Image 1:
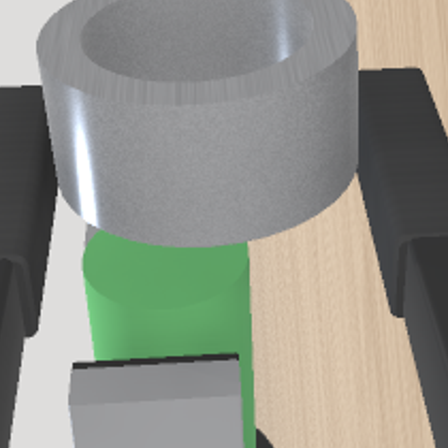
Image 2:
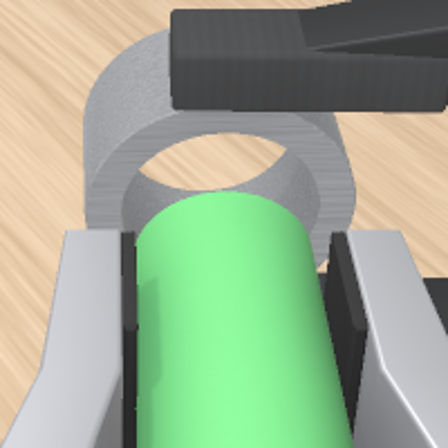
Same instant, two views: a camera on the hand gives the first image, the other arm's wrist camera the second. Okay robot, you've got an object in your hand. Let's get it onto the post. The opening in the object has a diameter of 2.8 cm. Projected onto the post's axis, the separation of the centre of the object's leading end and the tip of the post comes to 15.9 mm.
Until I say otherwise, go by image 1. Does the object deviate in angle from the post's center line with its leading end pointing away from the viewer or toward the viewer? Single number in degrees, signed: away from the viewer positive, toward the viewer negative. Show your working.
If it were straight, the object would be seen about 57° from end-on
It's seen about 58° from end-on
Its rear end leans 58 - 57 = 1° away from the viewer, so its leading end points toward the viewer
=> -1
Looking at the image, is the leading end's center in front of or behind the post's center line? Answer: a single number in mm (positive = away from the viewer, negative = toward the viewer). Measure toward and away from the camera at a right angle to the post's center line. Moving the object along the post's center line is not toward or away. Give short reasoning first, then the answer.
Image 1: leading end at (208, 160), post at (165, 254)
Image 2: leading end at (220, 210), post at (222, 260)
Let g be the gap along the axis, d the offset away from image 1's camera, and s the offset to the right in image 1
s ≈ 6.5 mm
In image 1 it looks 11.4 mm out along the axis: 0.79 g + 0.61 d - 0.02 s = 11.4
In image 2 it looks 0.6 mm across the axis (right is positive): -0.99 d - 0.16 s = 0.6
Solving: g = 15.9 mm, d = -1.7 mm
=> -1.7
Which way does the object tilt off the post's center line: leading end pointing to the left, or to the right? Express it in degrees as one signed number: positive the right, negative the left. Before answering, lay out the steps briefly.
Leading end at (208, 160)
10 mm back along its center line: (202, 91)
If it were straight, that would be at (204, 92)
The difference has a component of 1.8 px to the left
At about 8.13 px/mm, that's 1.8 / 8.13 = 0.2 mm
Its rear end leans asin(0.2 / 10) = 1° that way, so its leading end points to the right
=> 1
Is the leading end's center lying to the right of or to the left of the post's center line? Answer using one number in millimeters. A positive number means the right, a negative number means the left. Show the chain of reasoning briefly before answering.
Leading end at (208, 160), post at (165, 254)
Gap along the axis ≈ 15.9 mm
Pushed straight on, it lands at (213, 258)
Its miss has a component of 47.9 px to the right
Scale that way ≈ 7.41 px/mm
Offset = 47.9 / 7.41 = 6.5 mm
=> 6.5
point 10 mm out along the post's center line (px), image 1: (160, 194)
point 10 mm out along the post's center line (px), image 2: (215, 204)
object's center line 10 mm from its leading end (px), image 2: (212, 161)
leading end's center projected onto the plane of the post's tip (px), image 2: (231, 297)
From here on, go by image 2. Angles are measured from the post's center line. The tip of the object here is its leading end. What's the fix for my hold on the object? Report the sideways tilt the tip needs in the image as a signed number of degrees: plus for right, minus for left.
-2°
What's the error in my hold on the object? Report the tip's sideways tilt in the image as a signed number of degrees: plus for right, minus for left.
2°
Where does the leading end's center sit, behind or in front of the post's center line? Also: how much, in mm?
behind, 6.6 mm
